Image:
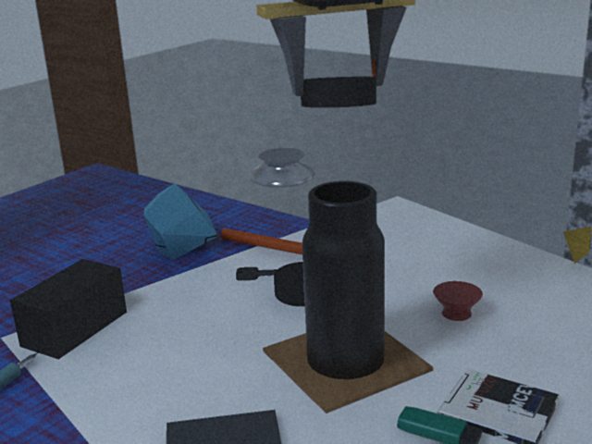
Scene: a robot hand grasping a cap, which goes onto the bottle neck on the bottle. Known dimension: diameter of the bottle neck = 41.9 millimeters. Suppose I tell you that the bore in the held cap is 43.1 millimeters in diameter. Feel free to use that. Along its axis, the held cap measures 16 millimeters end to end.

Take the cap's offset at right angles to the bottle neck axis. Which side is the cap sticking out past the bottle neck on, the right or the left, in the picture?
left
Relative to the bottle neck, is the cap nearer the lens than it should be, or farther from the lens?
Farther
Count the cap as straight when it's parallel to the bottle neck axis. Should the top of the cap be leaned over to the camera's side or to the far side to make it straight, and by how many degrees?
To the camera's side, 11 degrees.
